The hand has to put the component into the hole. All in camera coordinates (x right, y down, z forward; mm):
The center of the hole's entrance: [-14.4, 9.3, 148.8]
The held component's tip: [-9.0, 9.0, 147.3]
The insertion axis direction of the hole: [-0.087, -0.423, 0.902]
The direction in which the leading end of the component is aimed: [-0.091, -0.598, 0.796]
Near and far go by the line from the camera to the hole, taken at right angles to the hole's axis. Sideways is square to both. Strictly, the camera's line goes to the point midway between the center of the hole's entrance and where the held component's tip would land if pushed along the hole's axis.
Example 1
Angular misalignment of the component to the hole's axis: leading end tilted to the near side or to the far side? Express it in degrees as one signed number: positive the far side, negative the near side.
-12

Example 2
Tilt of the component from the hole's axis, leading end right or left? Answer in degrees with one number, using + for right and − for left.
0

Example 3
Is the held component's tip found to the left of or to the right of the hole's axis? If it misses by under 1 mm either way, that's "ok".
right

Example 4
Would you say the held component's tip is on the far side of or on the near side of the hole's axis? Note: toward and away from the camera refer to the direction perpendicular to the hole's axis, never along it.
near side
